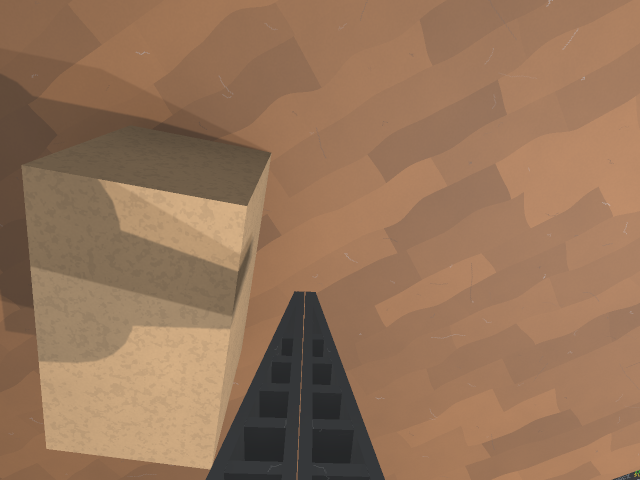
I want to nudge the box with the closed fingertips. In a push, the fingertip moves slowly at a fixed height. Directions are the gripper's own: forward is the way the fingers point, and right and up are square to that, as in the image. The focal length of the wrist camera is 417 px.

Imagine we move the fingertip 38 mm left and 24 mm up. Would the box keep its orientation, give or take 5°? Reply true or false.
false

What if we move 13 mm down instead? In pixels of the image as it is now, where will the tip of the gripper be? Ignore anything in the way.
(303, 339)

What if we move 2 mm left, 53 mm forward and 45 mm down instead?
(298, 325)

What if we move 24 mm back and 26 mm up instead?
(306, 268)

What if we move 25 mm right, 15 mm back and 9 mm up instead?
(396, 312)

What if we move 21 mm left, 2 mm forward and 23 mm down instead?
(240, 360)

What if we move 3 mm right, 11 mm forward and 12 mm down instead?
(311, 317)

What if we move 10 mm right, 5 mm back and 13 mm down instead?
(334, 351)

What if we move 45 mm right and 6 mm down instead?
(443, 328)
